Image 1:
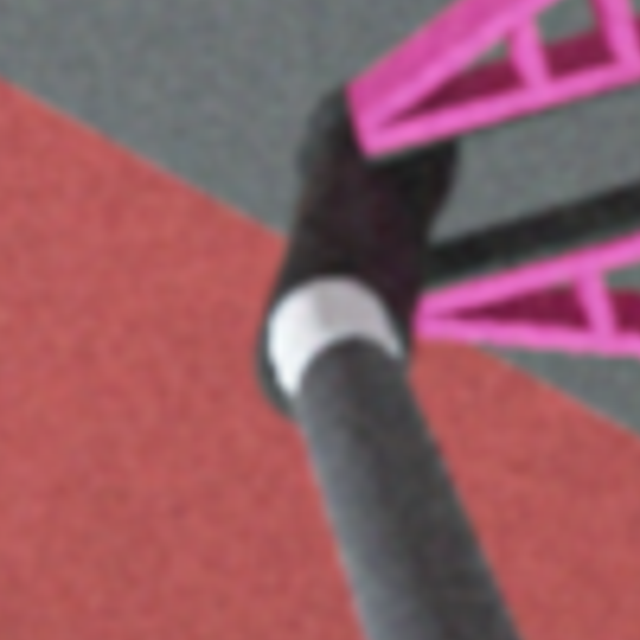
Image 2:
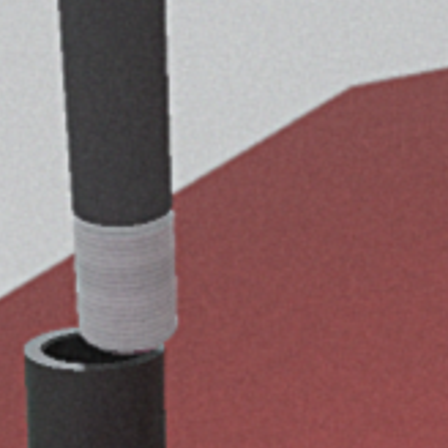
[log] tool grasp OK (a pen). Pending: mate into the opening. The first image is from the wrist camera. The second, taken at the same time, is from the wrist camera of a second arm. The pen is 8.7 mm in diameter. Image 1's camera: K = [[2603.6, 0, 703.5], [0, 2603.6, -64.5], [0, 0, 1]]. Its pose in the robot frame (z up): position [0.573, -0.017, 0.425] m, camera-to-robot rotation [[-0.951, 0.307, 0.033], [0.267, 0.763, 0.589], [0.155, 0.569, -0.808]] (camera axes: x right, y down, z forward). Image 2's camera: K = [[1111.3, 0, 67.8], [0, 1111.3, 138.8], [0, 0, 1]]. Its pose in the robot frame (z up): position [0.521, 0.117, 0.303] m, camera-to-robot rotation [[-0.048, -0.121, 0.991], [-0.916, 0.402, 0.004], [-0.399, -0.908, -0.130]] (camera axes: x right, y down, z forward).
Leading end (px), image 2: (128, 335)
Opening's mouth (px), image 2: (94, 346)
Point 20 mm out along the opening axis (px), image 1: (306, 472)
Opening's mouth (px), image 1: (332, 360)
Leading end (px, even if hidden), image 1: (328, 329)
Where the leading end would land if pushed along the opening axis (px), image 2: (129, 348)
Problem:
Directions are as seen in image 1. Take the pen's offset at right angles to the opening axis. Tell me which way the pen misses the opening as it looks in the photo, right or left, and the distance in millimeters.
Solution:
Left, 0.9 millimeters
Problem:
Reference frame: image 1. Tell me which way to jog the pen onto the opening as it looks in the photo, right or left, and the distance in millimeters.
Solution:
Right, 0.9 millimeters
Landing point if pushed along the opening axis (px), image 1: (329, 323)
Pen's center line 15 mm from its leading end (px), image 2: (120, 179)
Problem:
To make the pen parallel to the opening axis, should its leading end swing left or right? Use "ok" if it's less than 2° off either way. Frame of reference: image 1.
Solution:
Right
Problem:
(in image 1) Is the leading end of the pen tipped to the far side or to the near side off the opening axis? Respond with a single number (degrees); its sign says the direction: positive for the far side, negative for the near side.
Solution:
4.7
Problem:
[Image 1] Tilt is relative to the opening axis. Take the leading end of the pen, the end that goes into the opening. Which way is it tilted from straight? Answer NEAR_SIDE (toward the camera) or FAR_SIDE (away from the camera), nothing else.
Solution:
FAR_SIDE
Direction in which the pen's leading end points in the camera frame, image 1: [-0.27, -0.21, 0.94]
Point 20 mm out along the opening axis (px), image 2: (87, 126)
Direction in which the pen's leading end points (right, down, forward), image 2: [0.06, 0.94, 0.34]
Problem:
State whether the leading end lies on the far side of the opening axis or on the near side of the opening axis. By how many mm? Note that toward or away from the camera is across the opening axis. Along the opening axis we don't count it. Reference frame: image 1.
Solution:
3.1 mm to the near side
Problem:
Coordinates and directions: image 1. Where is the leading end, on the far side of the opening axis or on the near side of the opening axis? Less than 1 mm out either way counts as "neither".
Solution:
Near side
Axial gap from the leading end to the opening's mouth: 1.2 mm
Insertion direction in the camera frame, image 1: [-0.05, -0.24, 0.97]
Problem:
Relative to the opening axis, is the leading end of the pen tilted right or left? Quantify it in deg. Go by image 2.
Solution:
1.5° right
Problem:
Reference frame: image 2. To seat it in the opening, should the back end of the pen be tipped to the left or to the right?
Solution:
right
